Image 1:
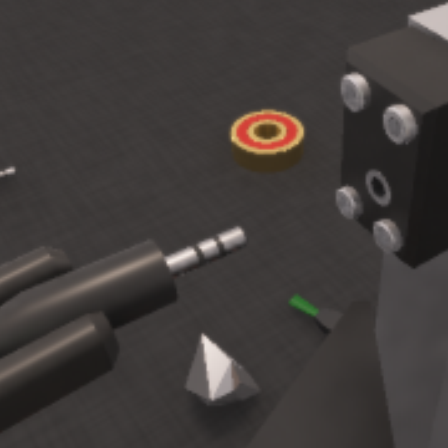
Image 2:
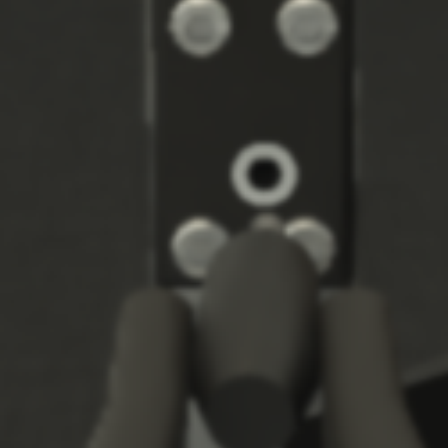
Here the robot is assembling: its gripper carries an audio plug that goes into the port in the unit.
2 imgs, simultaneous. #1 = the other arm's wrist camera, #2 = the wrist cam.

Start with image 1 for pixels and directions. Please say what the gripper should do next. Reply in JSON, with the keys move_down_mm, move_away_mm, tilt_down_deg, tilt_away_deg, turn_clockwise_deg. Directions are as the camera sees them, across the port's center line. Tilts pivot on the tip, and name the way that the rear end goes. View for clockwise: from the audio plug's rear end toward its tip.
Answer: {"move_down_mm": 2.2, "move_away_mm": 2.7, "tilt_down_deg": 2, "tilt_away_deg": -2, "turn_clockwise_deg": 0}
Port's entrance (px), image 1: (378, 187)
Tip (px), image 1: (244, 235)
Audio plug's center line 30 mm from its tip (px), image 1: (57, 316)
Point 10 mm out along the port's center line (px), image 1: (334, 208)
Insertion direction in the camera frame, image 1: [0.80, -0.37, 0.47]
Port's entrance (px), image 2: (264, 174)
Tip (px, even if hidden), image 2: (267, 230)
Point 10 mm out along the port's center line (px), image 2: (264, 203)
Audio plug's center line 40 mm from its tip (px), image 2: (249, 417)
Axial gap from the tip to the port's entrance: 28.3 mm
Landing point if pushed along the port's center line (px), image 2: (266, 143)
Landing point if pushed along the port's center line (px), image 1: (380, 172)
